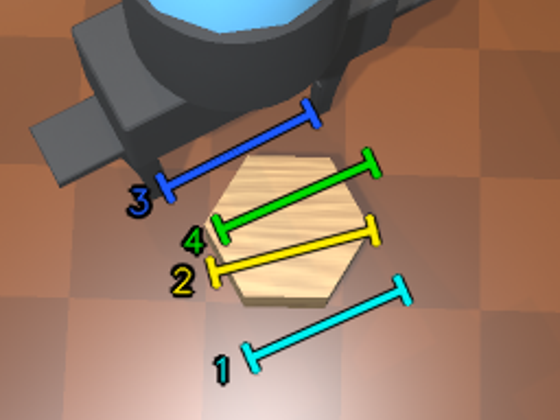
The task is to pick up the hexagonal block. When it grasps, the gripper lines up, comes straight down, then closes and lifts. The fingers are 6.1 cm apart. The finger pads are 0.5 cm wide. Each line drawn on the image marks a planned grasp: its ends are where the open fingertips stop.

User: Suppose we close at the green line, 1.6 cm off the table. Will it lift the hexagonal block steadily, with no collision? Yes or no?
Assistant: No
